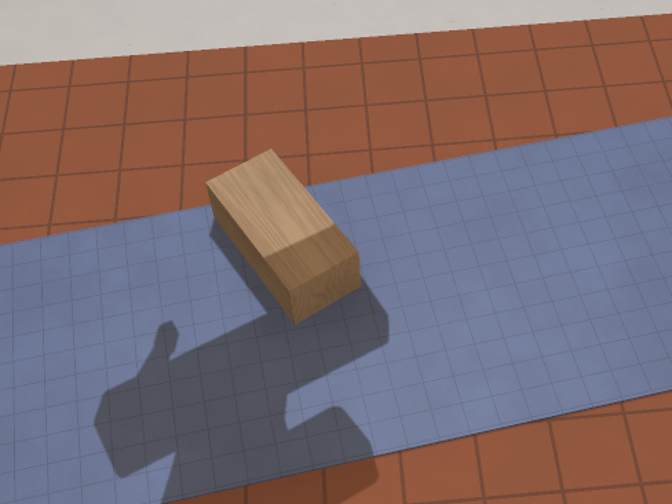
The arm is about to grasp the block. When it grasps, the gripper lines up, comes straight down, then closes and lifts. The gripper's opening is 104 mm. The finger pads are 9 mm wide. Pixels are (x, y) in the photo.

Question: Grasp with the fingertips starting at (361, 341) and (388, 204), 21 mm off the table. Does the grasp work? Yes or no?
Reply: No
